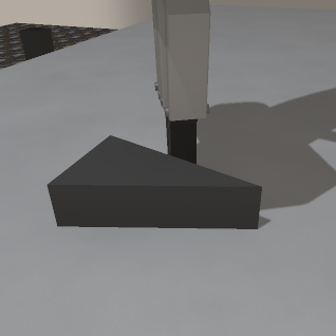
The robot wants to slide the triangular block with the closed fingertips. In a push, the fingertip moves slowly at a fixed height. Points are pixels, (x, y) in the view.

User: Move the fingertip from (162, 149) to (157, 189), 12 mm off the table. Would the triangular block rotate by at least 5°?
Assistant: Yes

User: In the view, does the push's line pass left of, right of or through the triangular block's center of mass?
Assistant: Right of it

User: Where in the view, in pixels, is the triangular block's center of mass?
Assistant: (138, 186)

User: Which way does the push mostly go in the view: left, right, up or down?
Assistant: down
